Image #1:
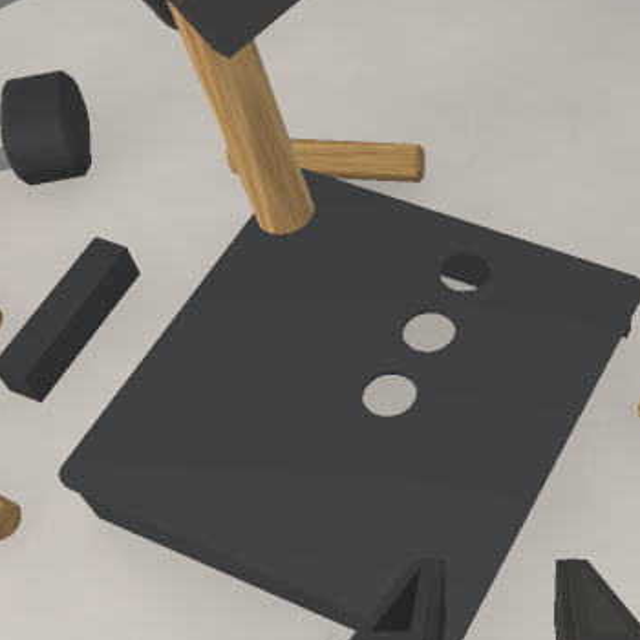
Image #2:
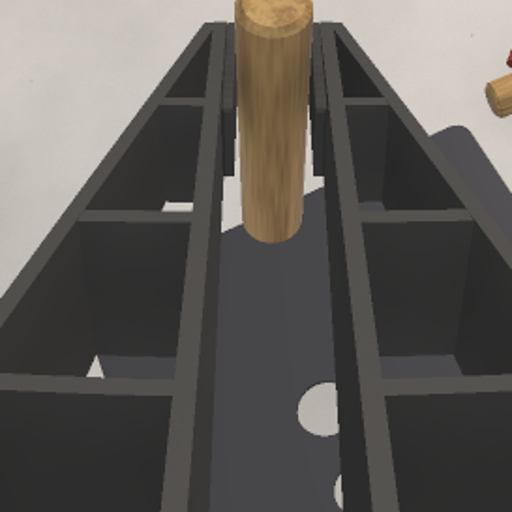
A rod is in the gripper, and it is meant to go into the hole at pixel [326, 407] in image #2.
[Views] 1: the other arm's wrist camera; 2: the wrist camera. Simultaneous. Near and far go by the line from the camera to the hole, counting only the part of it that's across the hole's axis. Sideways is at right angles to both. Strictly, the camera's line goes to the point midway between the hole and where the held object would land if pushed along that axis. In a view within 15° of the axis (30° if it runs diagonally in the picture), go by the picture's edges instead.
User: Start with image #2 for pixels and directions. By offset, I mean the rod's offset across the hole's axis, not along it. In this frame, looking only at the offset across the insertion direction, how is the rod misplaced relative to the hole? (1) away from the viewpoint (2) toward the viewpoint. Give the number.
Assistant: 1
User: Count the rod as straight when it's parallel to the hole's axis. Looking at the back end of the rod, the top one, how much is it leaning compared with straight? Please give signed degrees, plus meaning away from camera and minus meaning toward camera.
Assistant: -6°
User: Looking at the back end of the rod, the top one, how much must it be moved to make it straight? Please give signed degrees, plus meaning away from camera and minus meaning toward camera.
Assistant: +6°
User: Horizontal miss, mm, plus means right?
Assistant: 5.8 mm
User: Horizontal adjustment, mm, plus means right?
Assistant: -5.8 mm
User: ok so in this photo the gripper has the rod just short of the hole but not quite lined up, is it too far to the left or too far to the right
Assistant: too far to the right
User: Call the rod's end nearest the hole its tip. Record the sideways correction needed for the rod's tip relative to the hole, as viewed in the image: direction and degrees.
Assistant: Right, 11°
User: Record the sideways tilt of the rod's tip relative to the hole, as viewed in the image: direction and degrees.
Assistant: Left, 11°
